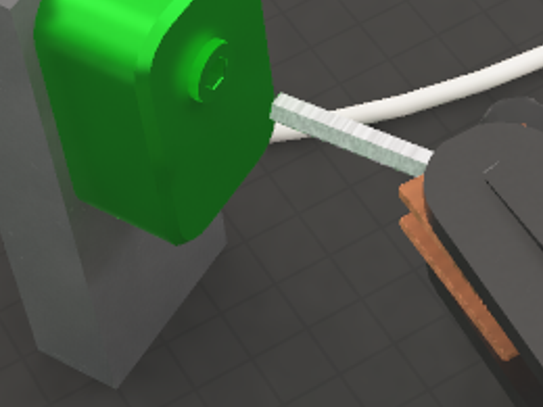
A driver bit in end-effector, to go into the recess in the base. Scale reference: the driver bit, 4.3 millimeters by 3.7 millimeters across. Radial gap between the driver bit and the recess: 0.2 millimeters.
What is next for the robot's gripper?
Tilt the driver bit's back end 2.2° farther from the camera, pivoting on its tip. Shift the driver bit 1 mm up in the image and 1 mm farther from the camera. Then guide it straight in.
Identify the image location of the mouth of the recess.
(216, 73)
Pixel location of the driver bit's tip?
(276, 106)
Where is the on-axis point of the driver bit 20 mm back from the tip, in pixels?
(407, 157)
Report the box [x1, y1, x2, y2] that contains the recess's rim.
[207, 57, 226, 88]
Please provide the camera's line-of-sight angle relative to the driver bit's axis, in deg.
64.6°
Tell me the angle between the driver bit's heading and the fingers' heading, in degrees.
28.9°
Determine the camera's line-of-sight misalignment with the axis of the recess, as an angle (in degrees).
64.9°
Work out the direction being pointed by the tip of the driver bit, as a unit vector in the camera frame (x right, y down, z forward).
[-0.87, -0.32, 0.39]
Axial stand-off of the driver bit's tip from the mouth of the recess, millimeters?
10 mm
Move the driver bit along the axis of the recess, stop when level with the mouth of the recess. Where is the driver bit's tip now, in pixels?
(211, 78)
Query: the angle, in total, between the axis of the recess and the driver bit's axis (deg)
2.9°
